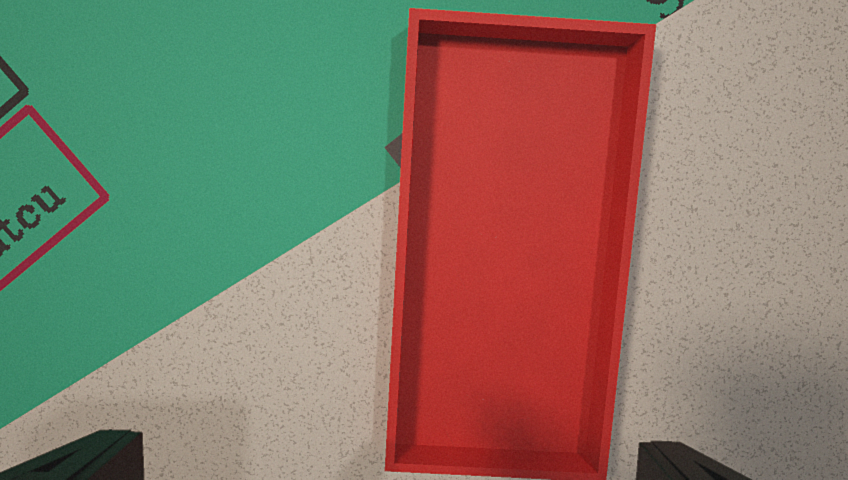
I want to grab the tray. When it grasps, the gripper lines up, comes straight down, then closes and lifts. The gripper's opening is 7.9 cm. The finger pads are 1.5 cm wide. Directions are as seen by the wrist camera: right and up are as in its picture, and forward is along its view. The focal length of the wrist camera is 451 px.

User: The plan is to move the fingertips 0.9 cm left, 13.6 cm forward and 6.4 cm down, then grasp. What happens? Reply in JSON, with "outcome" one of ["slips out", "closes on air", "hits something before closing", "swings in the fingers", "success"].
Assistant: {"outcome": "hits something before closing"}

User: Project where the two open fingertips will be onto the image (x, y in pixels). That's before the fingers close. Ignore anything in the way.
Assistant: [307, 460] and [478, 463]

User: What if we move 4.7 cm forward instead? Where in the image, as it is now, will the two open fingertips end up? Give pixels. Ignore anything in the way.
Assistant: [256, 381] and [551, 388]

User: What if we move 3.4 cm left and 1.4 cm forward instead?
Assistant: [13, 435] and [422, 444]

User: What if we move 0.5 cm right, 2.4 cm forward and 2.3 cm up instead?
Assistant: [237, 309] and [605, 318]

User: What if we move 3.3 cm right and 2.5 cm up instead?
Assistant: [348, 319] and [832, 330]

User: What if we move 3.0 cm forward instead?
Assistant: [227, 405] and [572, 413]
